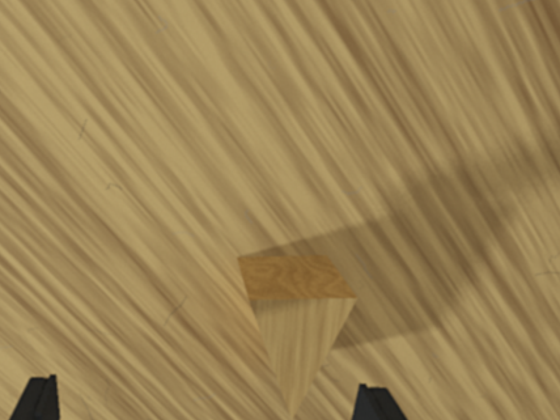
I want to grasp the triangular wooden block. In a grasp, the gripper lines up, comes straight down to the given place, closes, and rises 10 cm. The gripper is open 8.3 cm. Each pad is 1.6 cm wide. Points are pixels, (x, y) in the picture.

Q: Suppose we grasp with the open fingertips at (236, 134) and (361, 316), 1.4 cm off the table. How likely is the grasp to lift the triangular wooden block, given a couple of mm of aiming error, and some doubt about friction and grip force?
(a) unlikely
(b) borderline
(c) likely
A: b
